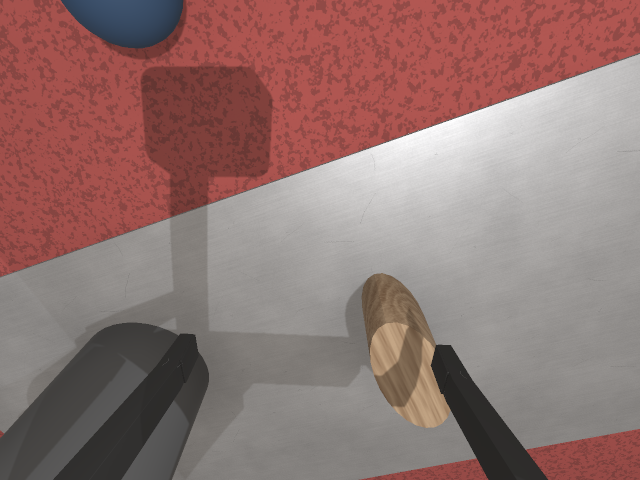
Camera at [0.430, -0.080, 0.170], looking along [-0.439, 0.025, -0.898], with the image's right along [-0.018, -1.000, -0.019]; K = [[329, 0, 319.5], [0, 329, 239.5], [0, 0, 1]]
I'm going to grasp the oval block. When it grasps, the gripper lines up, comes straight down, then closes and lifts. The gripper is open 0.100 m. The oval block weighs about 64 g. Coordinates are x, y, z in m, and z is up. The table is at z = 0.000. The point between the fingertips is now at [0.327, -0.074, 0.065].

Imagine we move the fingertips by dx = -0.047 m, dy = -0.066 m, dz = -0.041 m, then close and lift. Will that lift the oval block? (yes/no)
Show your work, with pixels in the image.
Open fingertips: [346, 355] and [514, 362]
Their height above the table: 0.024 m
Way in: clear.
The fingers overlap it by 0.020 m from their tips.
Width at the pads: 0.042 m
Once gripped, the pads press on it about 10° from head-on.
Weight: about 64 g
Center of mass: [403, 349], 0.005 m horizontally from the middle of where it's gripped
The pads can hold that.
Answer: yes

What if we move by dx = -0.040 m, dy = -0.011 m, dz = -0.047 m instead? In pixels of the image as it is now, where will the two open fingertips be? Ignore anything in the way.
[254, 338] and [419, 345]

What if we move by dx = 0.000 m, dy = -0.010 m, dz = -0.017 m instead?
[232, 318] and [444, 327]

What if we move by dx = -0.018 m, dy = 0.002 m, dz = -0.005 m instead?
[203, 365] and [420, 374]

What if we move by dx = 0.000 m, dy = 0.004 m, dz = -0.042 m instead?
[217, 288] and [403, 296]
